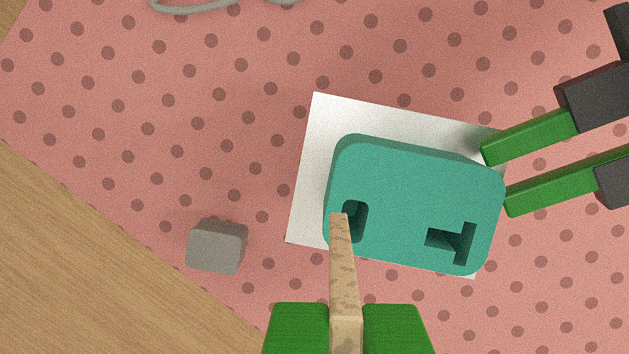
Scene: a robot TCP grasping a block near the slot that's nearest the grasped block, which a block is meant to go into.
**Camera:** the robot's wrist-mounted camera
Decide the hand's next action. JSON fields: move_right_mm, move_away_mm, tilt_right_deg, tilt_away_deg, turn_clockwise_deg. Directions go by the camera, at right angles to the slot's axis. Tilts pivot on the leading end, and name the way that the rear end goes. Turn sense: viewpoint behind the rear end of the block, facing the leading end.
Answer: {"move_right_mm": 7.0, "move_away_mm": 5.9, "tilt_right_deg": 0, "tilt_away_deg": 0, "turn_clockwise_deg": 11}
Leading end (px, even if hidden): (337, 231)
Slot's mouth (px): (352, 221)
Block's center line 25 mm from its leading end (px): (339, 253)
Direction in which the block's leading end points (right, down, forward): [0.03, -0.19, 0.98]
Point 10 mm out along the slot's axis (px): (353, 228)
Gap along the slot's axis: 30.1 mm
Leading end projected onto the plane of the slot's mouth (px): (336, 211)
